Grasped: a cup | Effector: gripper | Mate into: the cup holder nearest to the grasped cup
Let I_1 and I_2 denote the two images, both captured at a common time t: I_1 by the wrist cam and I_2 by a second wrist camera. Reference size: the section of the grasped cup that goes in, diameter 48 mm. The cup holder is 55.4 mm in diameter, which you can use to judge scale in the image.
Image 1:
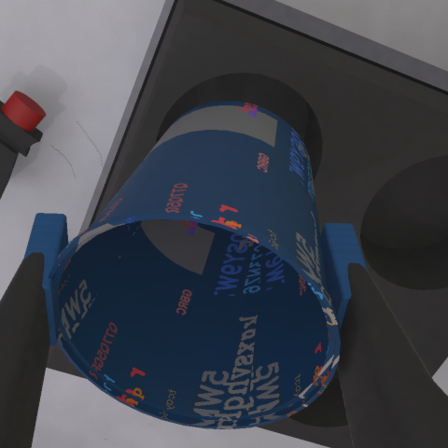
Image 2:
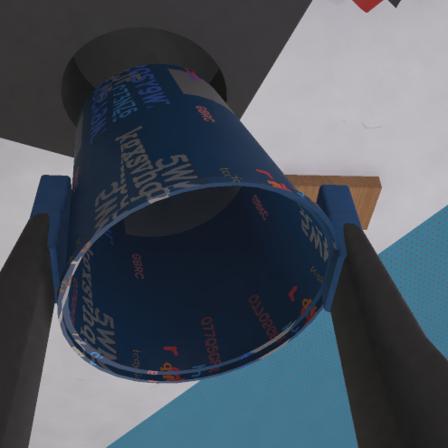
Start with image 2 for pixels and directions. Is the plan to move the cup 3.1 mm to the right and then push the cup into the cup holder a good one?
No. That move goes the wrong way. Tilt the cup's tail end 12° to the left and 8° away from the viewer, pivoting on its leading end. Move the cup 3.1 mm to the left. Then guide it straight in.
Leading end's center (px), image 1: (233, 170)
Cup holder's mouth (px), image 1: (238, 153)
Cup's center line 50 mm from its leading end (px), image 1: (203, 276)
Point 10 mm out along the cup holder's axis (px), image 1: (241, 167)
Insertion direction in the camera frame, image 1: [0.00, -0.50, 0.87]
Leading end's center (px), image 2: (151, 130)
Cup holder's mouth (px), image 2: (144, 98)
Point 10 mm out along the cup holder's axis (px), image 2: (142, 117)
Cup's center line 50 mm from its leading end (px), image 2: (185, 237)
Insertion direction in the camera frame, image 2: [0.01, -0.72, 0.69]
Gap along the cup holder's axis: 14.8 mm
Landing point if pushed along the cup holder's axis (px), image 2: (153, 100)
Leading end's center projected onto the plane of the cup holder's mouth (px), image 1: (229, 150)
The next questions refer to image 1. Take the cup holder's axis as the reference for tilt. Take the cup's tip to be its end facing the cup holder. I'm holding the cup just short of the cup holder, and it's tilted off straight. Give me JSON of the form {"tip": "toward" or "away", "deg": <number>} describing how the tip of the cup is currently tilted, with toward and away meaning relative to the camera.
{"tip": "toward", "deg": 5}
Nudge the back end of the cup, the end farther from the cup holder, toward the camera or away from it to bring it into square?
Toward the camera
